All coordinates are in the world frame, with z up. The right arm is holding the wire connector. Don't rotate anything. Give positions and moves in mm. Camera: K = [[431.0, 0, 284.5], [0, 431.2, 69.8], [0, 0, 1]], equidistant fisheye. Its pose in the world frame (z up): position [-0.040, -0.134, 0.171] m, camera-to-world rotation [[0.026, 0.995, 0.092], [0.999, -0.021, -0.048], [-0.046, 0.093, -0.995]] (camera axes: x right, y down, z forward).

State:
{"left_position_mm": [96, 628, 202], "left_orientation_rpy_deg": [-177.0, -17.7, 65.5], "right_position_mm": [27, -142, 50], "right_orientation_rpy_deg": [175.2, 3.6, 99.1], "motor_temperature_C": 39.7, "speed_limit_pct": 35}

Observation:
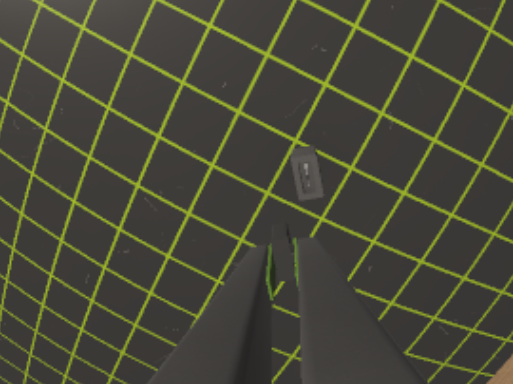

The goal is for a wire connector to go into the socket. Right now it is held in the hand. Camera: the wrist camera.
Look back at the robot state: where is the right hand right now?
[27, -142, 50]
